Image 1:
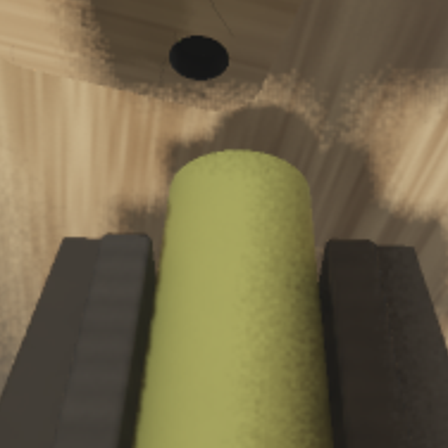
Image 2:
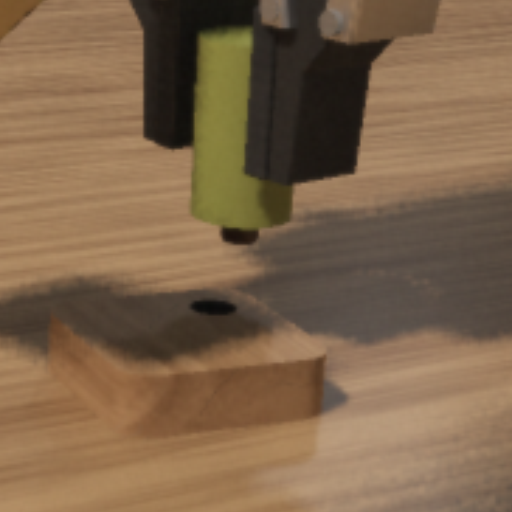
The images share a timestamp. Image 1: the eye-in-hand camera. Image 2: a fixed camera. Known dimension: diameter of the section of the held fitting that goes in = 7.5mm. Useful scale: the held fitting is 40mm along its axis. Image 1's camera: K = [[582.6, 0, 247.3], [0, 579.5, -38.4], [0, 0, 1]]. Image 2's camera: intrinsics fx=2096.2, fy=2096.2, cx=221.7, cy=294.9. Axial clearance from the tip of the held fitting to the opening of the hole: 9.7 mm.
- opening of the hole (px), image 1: (199, 58)
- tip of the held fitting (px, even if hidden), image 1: (240, 164)
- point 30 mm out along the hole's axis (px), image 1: (175, 251)
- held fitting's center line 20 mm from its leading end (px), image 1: (236, 306)
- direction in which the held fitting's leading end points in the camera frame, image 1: [0.01, -0.55, 0.84]
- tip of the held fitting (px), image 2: (239, 240)
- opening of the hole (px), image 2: (213, 307)
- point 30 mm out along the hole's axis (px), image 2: (222, 153)
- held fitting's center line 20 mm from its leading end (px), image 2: (245, 139)
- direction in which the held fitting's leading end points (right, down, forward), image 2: [-0.06, 0.95, 0.31]
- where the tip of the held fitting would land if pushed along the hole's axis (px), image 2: (236, 287)
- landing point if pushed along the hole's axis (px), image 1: (242, 114)
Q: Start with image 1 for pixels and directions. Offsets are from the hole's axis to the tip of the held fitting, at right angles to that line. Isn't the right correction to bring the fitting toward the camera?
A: Yes
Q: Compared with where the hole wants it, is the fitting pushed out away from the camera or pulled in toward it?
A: Pushed out
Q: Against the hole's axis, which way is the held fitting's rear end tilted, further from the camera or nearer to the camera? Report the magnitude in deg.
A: 0°
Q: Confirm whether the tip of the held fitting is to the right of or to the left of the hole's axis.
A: right
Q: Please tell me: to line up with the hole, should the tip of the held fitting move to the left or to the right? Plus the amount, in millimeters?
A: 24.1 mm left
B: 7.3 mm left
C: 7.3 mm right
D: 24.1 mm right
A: B
